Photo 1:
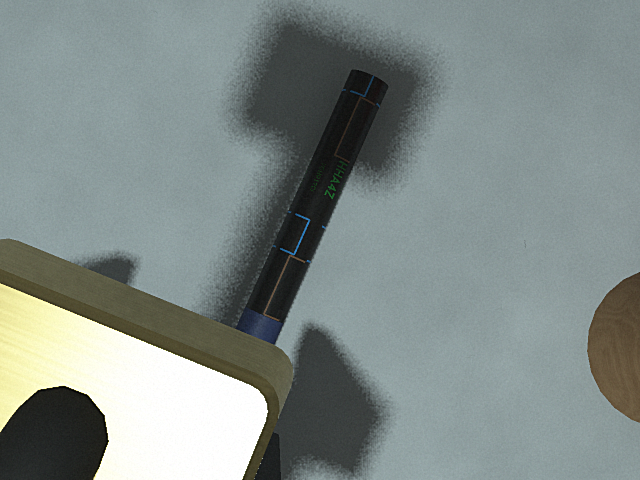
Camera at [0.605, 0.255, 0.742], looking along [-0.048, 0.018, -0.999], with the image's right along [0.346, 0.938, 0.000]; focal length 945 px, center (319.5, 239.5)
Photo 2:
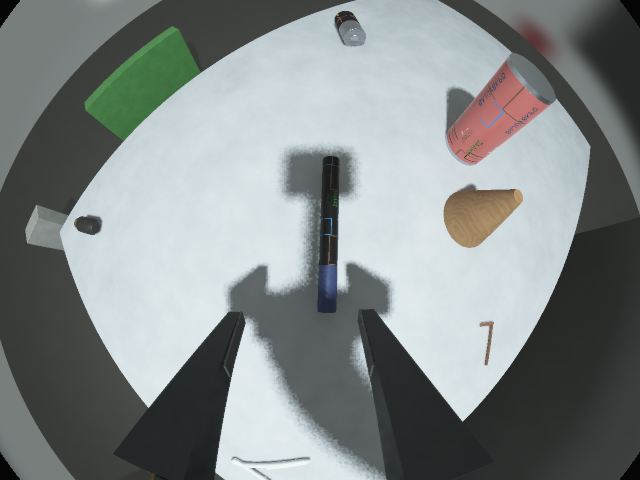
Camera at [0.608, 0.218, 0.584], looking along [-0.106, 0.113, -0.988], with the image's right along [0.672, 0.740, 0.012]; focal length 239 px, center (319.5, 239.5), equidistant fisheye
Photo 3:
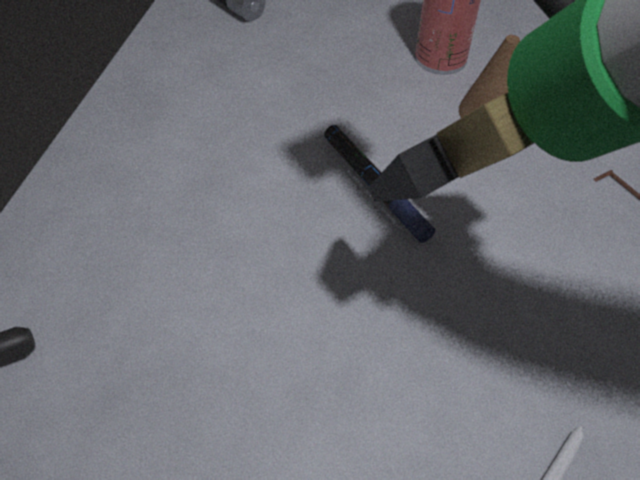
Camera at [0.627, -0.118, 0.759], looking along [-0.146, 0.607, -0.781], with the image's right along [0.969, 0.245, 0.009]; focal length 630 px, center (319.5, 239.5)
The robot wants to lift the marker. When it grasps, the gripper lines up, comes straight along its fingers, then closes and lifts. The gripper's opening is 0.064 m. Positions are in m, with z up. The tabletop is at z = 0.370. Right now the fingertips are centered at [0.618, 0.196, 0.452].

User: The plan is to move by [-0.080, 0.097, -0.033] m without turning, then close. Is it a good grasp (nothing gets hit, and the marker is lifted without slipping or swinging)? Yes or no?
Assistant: No

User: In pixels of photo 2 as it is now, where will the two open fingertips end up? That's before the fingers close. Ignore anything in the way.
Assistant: [288, 144] and [368, 143]

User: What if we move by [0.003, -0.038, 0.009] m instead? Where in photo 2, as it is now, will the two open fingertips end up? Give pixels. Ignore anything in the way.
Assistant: [199, 361] and [311, 368]

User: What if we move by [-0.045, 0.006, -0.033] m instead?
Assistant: [224, 255] and [312, 253]
